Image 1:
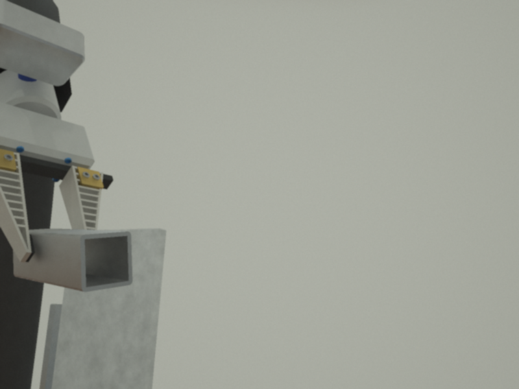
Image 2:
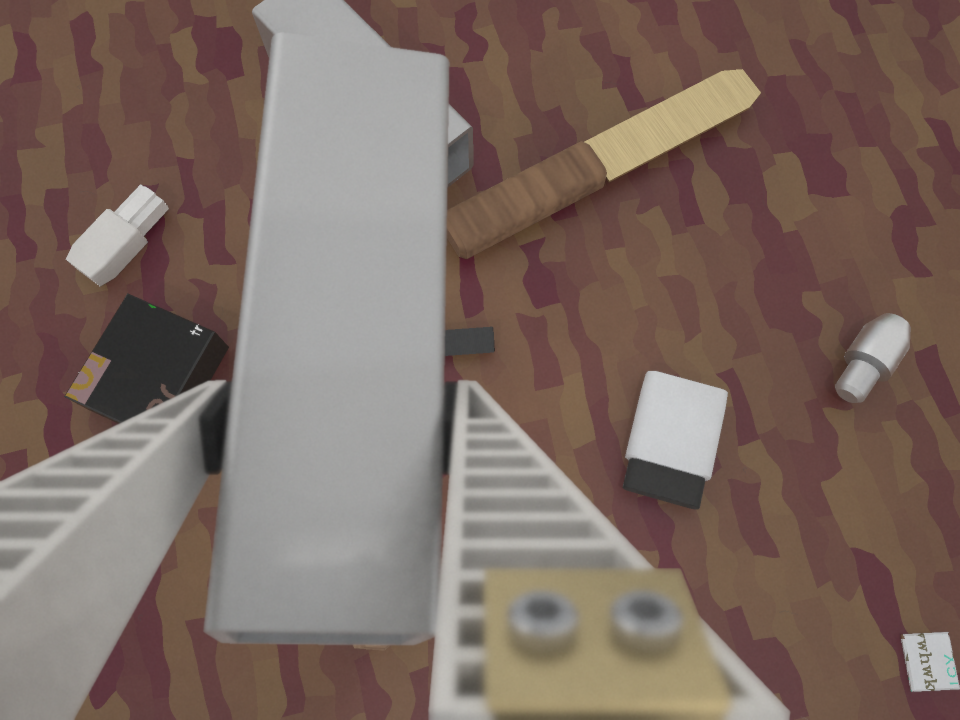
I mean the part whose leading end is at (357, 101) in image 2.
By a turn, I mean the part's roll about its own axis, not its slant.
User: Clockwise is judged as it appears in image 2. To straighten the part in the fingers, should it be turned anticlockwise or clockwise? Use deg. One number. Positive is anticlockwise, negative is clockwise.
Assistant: +11
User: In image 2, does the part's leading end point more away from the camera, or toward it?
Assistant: away
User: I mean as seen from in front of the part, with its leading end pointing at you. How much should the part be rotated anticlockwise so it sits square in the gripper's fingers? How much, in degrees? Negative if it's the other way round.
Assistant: -11
